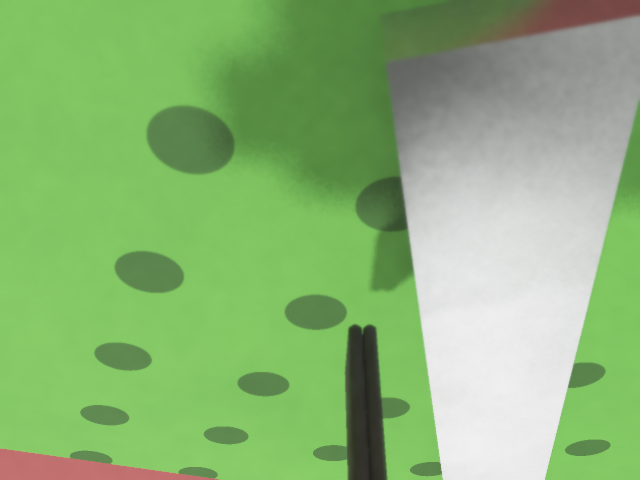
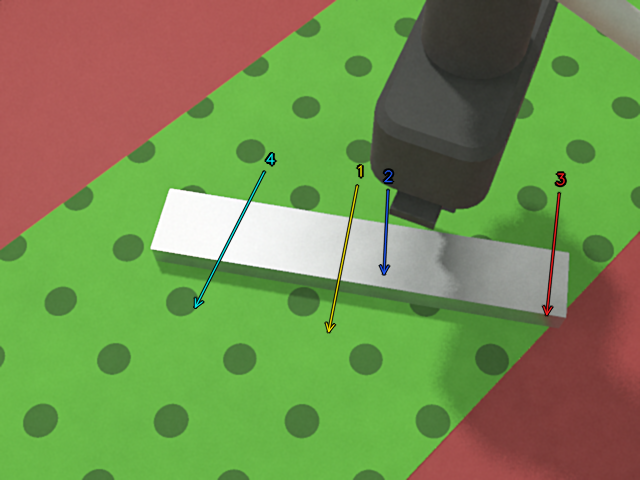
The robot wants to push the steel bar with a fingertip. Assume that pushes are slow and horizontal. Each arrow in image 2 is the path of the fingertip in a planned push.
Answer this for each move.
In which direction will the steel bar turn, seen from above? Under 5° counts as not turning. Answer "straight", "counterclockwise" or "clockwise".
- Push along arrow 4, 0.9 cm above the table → counterclockwise
